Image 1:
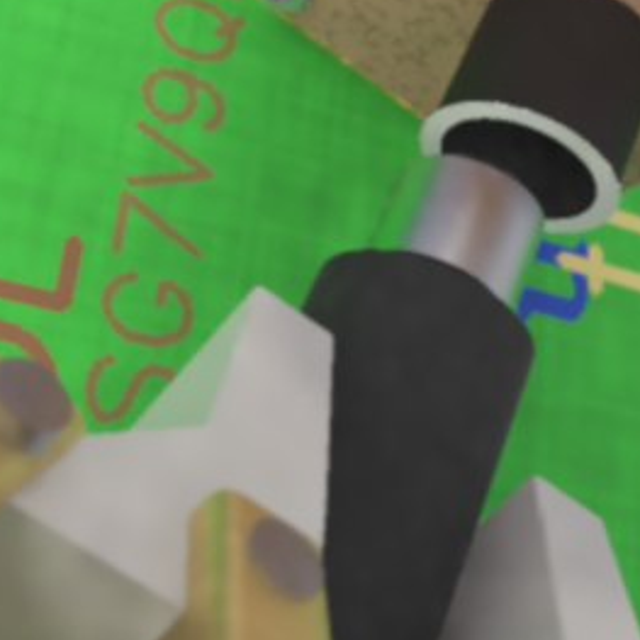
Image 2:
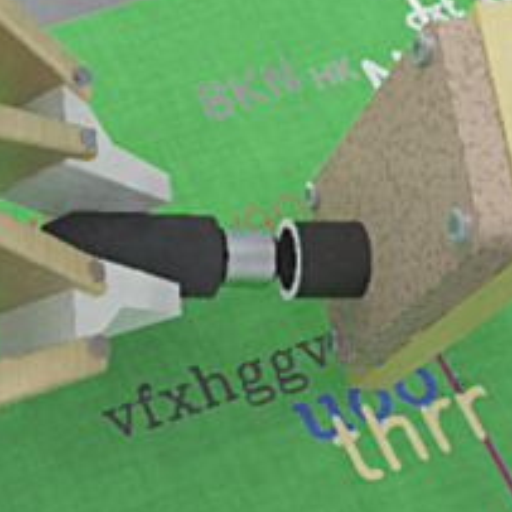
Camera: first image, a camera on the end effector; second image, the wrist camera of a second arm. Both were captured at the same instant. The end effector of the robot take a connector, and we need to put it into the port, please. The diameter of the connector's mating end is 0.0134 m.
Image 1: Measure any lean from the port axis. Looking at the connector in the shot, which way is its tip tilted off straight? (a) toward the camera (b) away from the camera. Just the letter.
b

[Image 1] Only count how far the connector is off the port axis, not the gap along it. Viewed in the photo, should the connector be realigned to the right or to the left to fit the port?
Right

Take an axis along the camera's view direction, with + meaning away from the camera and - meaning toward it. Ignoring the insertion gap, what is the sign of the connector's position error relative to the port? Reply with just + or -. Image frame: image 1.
+

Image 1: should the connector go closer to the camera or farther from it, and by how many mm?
closer to the camera, 2.4 mm

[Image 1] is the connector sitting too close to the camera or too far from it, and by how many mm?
too far from the camera, 2.4 mm
